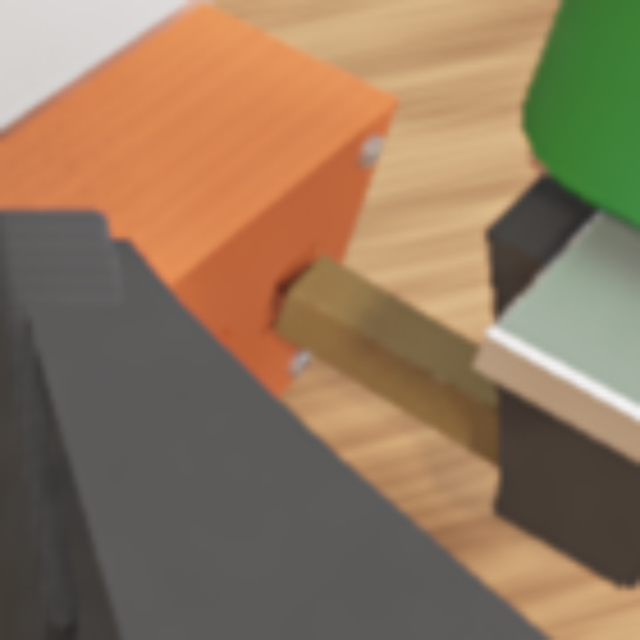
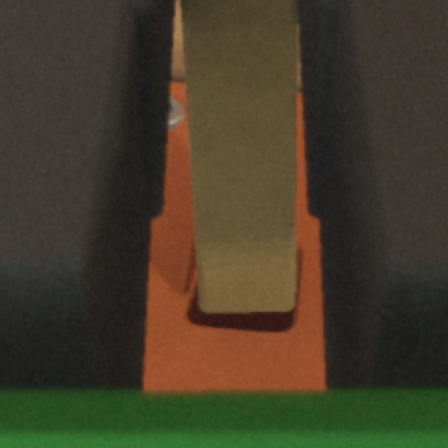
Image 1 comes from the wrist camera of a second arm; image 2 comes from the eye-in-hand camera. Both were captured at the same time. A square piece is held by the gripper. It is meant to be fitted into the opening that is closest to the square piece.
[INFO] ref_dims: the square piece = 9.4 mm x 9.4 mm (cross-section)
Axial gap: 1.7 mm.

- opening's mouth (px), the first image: [289, 288]
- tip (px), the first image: [299, 294]
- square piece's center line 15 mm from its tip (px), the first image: [395, 350]
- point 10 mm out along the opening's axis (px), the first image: [353, 323]
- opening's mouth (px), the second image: [243, 280]
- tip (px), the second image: [247, 273]
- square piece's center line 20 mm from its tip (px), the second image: [243, 129]
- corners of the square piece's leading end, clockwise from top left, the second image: [201, 237], [292, 235], [295, 311], [198, 312]
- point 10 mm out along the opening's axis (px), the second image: [244, 218]
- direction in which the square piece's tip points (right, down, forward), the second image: [0.01, 0.80, 0.60]
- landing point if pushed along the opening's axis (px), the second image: [246, 283]
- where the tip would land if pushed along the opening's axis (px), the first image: [289, 288]
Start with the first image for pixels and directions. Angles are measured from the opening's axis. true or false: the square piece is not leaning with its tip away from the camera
true
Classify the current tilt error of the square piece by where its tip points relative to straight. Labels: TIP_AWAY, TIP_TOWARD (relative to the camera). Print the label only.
TIP_TOWARD
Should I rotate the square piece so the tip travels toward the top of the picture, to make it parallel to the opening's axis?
no
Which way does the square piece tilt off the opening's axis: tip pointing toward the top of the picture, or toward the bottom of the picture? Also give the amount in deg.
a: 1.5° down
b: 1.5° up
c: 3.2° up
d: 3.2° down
b
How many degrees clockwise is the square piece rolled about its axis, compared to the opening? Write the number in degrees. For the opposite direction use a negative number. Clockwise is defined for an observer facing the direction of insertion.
-5.9
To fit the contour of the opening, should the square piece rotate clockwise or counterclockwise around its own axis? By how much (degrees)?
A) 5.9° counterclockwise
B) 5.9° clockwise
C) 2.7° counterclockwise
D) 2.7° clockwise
B
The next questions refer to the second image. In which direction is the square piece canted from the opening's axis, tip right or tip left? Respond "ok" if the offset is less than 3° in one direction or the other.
ok
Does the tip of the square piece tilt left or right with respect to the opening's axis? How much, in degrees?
1.4° right
